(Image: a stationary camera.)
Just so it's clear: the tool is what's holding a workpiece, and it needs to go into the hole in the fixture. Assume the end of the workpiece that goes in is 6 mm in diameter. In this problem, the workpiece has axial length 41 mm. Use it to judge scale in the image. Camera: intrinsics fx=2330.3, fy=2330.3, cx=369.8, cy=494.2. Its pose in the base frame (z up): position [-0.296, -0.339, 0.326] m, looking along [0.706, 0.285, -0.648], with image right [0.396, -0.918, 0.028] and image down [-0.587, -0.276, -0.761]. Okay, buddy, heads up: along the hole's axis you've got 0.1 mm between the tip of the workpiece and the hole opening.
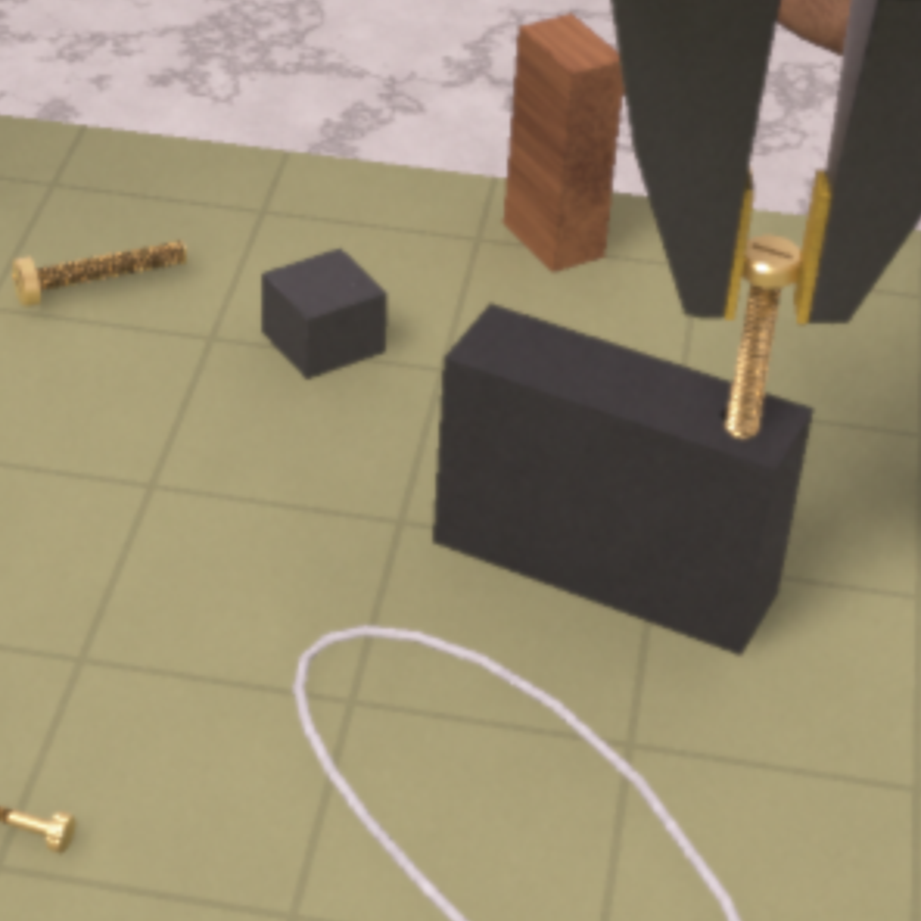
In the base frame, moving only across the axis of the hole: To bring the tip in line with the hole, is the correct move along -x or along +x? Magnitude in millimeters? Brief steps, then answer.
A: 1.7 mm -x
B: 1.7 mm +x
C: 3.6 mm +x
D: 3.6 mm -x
Move right ≈ -0.9 mm, along [0.18, -0.98, 0.00]
Move farther from the camera ≈ 3.8 mm, along [0.98, 0.18, 0.00]
x: -0.9 × 0.18 + 3.8 × 0.98 = 3.6 mm
=> C

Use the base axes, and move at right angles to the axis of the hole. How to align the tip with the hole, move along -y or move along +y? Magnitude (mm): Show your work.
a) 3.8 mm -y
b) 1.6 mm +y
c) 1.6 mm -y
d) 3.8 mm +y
Move right ≈ -0.9 mm, along [0.18, -0.98, 0.00]
Move farther from the camera ≈ 3.8 mm, along [0.98, 0.18, 0.00]
y: -0.9 × -0.98 + 3.8 × 0.18 = 1.6 mm
=> b

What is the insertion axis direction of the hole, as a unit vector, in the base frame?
[0.00, 0.00, -1.00]

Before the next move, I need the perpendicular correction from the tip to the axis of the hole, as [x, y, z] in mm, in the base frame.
[3.6, 1.6, 0.0]

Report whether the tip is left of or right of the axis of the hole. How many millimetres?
right, 0.9 mm

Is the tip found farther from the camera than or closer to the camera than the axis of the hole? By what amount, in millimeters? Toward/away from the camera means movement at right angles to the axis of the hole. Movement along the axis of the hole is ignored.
closer, 3.8 mm
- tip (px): (741,428)
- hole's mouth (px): (739,416)
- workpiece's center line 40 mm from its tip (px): (771,255)
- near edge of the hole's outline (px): (737,428)
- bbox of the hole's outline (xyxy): [720, 405, 757, 428]
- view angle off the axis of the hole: 52 degrees
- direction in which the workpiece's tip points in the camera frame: [-0.03, 0.76, 0.65]
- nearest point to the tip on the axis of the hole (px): (739,416)
